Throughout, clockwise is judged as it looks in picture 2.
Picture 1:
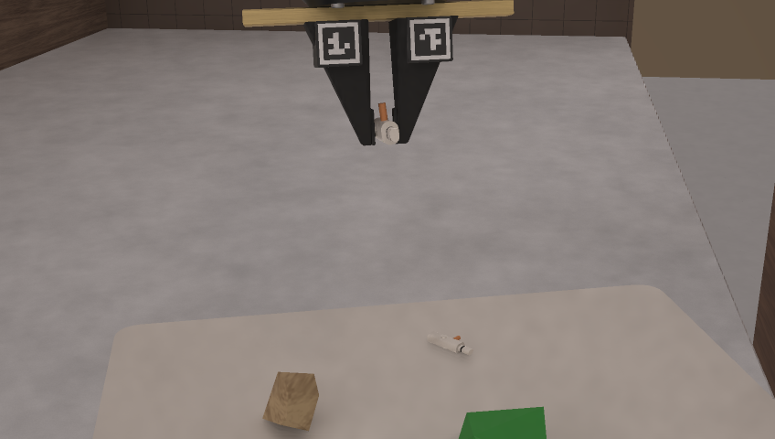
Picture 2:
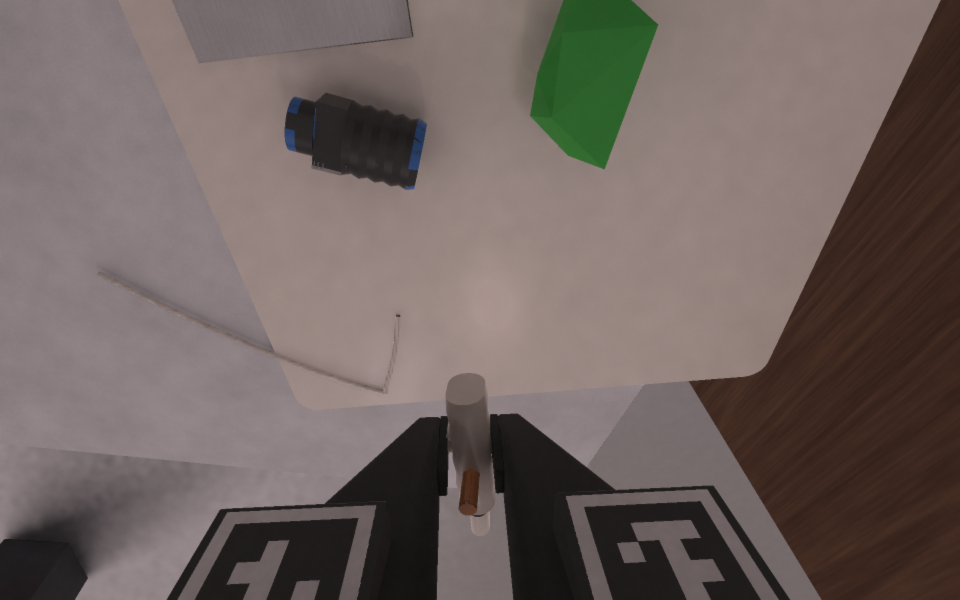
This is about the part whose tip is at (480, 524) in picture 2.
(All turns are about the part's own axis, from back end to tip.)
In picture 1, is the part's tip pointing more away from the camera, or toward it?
Toward
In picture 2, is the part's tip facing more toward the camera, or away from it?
Away
